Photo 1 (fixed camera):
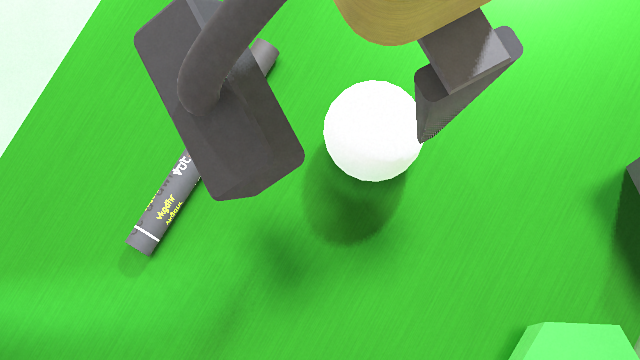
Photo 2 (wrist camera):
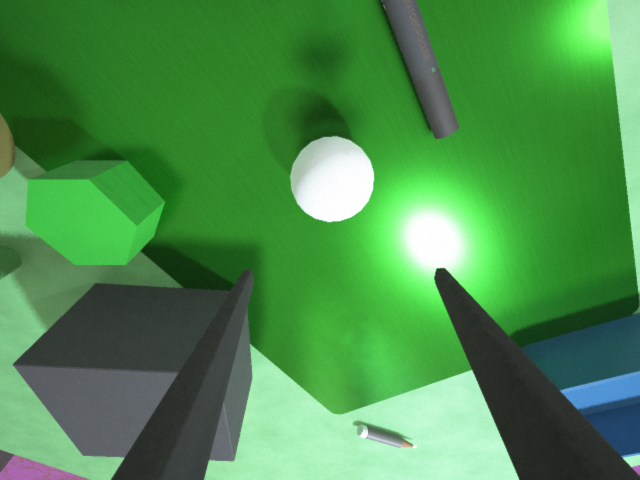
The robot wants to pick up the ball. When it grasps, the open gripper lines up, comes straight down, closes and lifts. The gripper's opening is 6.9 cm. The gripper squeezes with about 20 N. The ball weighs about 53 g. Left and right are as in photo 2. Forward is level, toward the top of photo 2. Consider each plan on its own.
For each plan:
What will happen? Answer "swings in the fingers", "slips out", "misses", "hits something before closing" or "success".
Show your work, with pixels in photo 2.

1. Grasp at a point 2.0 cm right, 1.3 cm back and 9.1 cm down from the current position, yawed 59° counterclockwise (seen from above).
Open fingertips: (336, 242) and (394, 160)
Their height above the table: 3.6 cm
Way in: clear.
The fingers overlap it by 0.8 cm from their tips.
They meet a corner or a slope.
That's too steep for friction to hold.
Answer: slips out

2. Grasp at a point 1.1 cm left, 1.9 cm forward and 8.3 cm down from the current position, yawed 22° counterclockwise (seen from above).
Open fingertips: (266, 182) and (373, 137)
Their height above the table: 4.4 cm
Way in: clear.
The fingers overlap it by 0.5 cm from their tips.
They meet a corner or a slope.
That's too steep for friction to hold.
Answer: slips out

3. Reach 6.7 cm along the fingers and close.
Open fingertips: (276, 202) and (395, 201)
Their height above the table: 6.1 cm
Way in: clear.
Between the pads: nothing. They close 0.5 cm short of it.
Answer: misses

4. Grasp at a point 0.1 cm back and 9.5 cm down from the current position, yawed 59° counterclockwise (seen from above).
Open fingertips: (309, 225) and (363, 139)
Their height above the table: 3.3 cm
Way in: clear.
The fingers overlap it by 2.2 cm from their tips.
Width at the pads: 5.3 cm
Once gripped, the pads press on it about 10° from head-on.
Weight: about 53 g
Center of mass: (331, 180), 0.2 cm horizontally from the middle of where it's gripped
The pads can hold that.
Answer: success

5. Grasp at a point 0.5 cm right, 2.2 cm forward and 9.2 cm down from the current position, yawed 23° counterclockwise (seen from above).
Open fingertips: (293, 174) and (398, 127)
Their height above the table: 3.6 cm
Way in: a finger hits the ball at (294, 179).
Answer: hits something before closing

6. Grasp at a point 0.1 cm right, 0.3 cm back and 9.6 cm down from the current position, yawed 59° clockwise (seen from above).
Open fingertips: (306, 143) and (359, 226)
Their height above the table: 3.1 cm
Way in: clear.
The fingers overlap it by 2.4 cm from their tips.
Width at the pads: 5.5 cm
Once gripped, the pads press on it about 10° from head-on.
Weight: about 53 g
Center of mass: (331, 180), 0.0 cm horizontally from the middle of where it's gripped
The pads can hold that.
Answer: success
